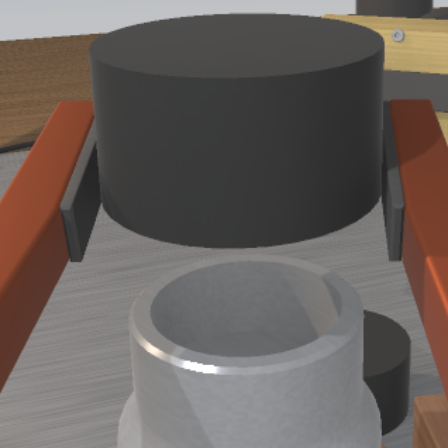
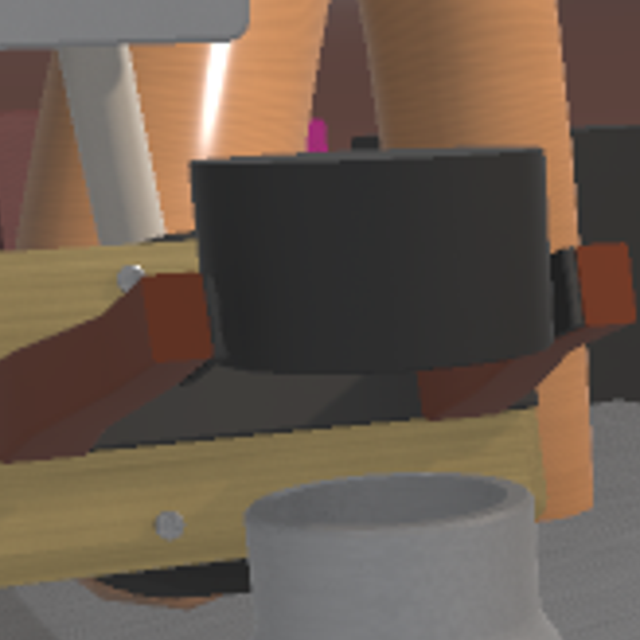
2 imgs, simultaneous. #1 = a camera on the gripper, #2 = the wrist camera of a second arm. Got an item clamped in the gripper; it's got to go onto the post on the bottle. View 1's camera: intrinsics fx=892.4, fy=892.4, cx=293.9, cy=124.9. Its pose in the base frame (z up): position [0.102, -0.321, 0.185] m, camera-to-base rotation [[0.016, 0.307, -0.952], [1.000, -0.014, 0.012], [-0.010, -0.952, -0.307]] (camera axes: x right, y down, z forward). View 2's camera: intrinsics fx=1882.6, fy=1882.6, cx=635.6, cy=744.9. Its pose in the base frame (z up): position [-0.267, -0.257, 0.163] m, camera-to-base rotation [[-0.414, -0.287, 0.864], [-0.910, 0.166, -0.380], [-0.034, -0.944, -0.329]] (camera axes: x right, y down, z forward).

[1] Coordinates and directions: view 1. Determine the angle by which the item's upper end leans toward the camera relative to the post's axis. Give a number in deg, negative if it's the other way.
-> 0

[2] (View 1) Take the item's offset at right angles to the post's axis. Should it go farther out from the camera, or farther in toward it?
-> Farther in toward the camera, 1.6 mm.

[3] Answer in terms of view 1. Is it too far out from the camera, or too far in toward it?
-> Too far out from the camera, 1.6 mm.

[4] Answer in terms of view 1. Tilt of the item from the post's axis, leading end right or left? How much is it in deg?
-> 0°

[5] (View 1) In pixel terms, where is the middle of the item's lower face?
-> (242, 188)

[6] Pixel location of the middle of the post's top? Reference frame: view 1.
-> (246, 304)

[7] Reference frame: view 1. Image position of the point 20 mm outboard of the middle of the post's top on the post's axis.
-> (243, 190)

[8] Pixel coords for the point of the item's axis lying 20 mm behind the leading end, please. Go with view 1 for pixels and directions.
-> (238, 66)

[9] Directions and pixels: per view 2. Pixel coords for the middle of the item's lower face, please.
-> (383, 350)

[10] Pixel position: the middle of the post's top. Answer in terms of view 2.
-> (389, 499)

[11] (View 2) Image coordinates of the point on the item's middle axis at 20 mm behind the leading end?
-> (370, 187)

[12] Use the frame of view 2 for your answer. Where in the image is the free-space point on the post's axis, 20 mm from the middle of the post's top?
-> (377, 346)

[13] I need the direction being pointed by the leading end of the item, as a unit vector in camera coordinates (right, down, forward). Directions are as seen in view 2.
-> [0.03, 0.94, 0.33]

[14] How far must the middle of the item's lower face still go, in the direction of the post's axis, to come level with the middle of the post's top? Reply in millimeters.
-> 19.6 mm

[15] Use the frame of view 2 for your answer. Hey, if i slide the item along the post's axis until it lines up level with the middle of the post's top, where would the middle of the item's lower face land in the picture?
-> (395, 501)

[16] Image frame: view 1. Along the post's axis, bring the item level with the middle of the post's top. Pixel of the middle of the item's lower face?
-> (245, 299)

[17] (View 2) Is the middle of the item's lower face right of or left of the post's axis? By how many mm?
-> Right, 0.7 mm
